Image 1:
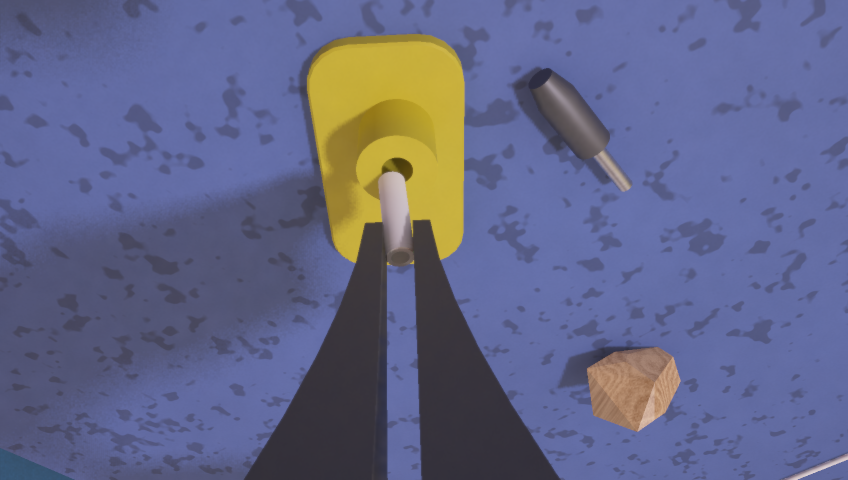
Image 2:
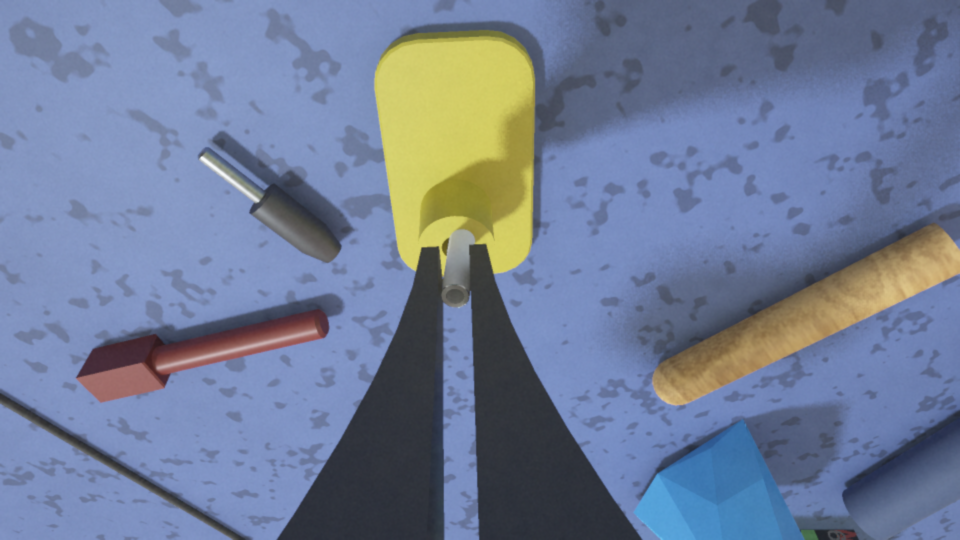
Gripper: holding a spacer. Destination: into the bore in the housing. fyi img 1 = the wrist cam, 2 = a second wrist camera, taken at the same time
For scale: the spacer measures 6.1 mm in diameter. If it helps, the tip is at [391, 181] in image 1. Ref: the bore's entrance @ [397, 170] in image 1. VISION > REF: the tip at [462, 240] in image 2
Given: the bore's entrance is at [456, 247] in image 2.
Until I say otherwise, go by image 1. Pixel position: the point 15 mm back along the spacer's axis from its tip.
[397, 229]
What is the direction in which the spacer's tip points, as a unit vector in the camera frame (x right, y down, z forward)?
[-0.12, -0.73, 0.67]
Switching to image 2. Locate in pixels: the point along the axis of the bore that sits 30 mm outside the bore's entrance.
[457, 337]
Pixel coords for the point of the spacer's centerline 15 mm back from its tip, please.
[457, 275]
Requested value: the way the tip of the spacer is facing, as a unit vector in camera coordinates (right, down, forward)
[0.04, -0.54, 0.84]
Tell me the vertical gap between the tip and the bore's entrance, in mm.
0.6 mm
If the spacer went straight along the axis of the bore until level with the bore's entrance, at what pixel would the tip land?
[462, 238]
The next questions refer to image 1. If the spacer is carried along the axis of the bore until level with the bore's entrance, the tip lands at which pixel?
[391, 180]
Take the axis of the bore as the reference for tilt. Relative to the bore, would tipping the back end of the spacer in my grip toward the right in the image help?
No
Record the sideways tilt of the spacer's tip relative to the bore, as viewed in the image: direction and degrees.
Left, 5°
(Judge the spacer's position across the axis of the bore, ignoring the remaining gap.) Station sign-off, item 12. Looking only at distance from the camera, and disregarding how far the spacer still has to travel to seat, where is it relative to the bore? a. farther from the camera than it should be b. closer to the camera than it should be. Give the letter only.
a
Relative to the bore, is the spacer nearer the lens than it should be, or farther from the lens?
Farther
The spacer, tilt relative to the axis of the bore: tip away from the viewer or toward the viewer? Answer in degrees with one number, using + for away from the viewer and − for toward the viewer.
-6
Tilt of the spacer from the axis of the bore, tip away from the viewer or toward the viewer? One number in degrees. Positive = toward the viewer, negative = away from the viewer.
6
